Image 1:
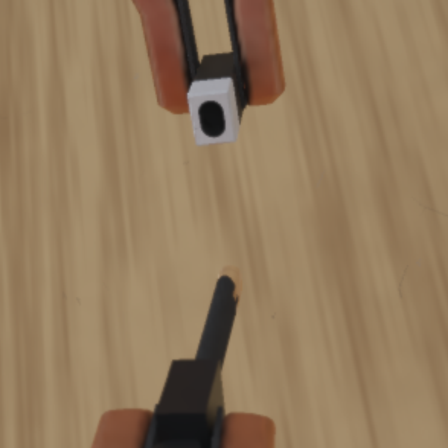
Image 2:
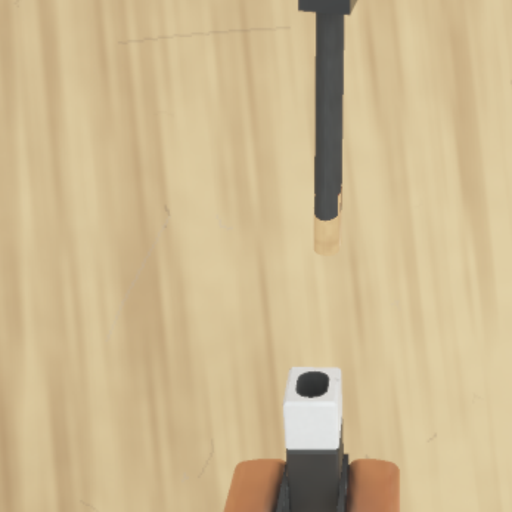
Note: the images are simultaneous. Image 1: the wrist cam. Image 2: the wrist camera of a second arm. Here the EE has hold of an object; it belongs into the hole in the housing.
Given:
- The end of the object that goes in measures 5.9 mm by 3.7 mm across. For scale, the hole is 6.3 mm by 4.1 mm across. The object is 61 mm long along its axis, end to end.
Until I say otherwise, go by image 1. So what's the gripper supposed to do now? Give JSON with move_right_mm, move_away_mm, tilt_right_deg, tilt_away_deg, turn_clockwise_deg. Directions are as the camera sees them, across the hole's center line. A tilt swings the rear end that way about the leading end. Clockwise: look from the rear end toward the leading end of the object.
{"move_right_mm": -8.9, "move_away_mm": -24.1, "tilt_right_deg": 2, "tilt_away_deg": -1, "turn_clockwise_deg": -4}
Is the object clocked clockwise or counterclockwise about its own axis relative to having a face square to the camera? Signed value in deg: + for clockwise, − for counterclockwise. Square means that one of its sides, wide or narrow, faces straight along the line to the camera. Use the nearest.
-18.2
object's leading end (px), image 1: (231, 279)
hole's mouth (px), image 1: (212, 119)
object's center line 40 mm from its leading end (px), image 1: (194, 417)
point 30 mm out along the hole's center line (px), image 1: (190, 189)
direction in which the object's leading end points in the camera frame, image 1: [0.03, -0.45, 0.89]
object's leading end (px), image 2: (327, 247)
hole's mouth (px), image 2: (312, 384)
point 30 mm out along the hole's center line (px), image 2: (302, 160)
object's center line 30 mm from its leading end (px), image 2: (330, 38)
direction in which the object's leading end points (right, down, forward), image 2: [-0.07, 0.86, 0.50]
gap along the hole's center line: 0.007 m
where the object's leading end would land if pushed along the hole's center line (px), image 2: (329, 290)
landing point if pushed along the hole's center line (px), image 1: (234, 261)
